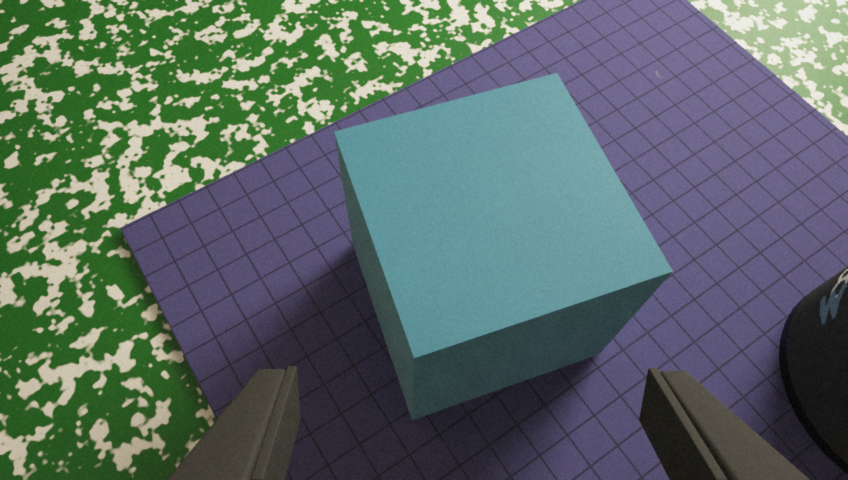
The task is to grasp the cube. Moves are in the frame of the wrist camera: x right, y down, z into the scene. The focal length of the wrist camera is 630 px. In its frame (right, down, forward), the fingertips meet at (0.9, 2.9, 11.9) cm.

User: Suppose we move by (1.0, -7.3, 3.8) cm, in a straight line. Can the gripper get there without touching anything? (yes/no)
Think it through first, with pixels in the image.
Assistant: Path of the gripper's tip: (471, 393) to (499, 63)
Height above the table: 7.9 cm to 7.9 cm
Nothing is in the way.
Answer: yes

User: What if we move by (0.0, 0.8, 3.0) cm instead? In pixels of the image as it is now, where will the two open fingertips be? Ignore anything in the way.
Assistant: (324, 395) and (599, 397)

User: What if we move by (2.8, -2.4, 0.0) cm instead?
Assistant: (449, 262) and (791, 265)

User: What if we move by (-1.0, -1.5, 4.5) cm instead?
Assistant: (295, 292) and (544, 294)

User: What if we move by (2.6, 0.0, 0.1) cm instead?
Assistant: (439, 391) and (780, 393)

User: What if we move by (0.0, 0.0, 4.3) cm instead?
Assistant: (332, 351) and (584, 352)
